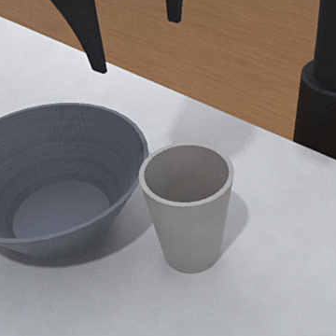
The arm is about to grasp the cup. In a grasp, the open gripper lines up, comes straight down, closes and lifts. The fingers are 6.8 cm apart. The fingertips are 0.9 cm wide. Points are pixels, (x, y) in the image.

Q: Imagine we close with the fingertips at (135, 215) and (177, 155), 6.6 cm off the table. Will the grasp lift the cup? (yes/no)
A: no
